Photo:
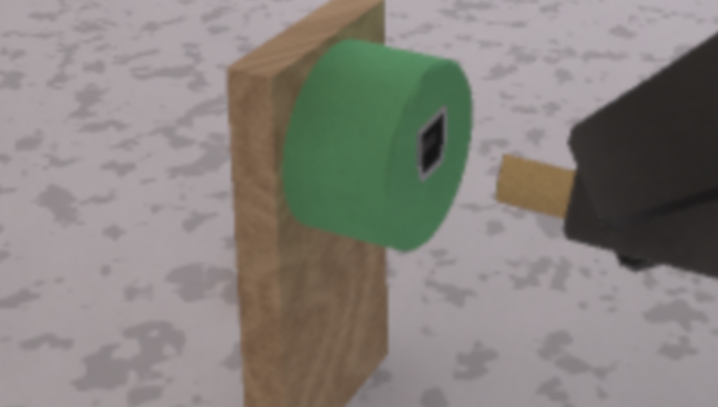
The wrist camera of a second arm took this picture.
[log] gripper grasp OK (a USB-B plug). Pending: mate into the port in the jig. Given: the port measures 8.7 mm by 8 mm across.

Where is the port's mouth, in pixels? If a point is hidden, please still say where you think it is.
(432, 144)
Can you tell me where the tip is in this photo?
(505, 178)
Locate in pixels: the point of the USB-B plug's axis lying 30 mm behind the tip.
(694, 225)
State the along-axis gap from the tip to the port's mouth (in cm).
1.57 cm
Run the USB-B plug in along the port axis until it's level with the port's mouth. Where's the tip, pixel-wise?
(414, 156)
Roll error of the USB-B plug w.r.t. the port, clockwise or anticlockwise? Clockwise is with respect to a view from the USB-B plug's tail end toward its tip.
clockwise
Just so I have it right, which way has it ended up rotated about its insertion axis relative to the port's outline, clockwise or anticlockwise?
Clockwise
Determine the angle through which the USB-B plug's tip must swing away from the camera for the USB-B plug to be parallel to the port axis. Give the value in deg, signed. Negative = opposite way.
0
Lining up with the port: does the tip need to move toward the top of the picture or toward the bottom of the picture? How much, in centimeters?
up, 0.24 cm
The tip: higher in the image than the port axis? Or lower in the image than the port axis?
lower
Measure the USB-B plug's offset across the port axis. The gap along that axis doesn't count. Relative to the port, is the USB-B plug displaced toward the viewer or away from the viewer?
Toward the viewer
